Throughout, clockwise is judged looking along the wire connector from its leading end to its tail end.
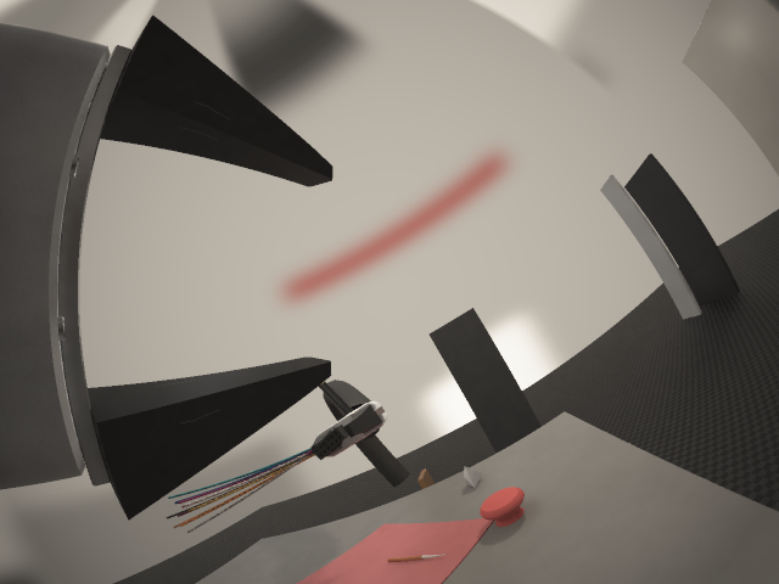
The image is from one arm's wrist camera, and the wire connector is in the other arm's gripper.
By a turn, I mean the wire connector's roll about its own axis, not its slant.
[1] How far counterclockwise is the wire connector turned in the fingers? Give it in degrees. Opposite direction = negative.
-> +11

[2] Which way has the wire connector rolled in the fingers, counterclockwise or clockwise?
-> Counterclockwise
